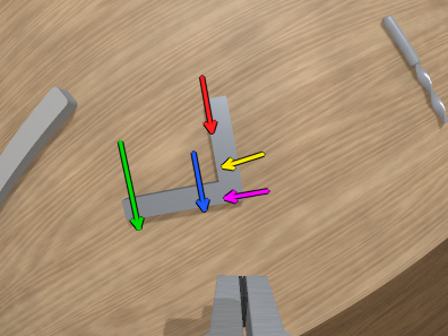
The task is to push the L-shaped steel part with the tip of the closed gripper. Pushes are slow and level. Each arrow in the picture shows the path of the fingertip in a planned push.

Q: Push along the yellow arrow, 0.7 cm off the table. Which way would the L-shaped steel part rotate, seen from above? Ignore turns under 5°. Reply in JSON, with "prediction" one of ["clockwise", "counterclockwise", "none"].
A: {"prediction": "none"}
